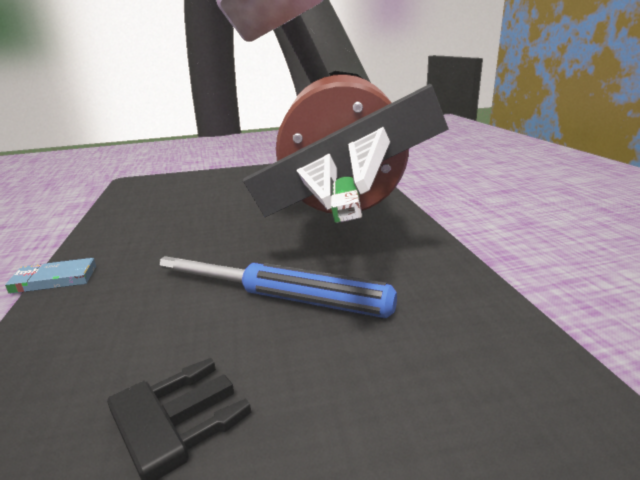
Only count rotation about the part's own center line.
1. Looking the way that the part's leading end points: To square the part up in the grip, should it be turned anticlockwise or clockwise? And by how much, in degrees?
clockwise, 14°

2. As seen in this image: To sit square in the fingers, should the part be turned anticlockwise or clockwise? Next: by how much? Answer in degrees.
anticlockwise, 14°
